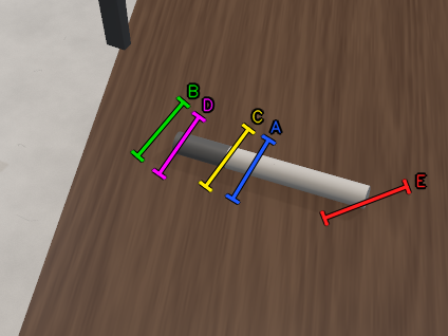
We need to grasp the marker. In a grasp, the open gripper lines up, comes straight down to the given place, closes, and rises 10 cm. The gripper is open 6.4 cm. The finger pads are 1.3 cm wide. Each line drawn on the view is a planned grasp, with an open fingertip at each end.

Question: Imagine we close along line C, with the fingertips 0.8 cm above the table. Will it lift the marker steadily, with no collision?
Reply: Yes
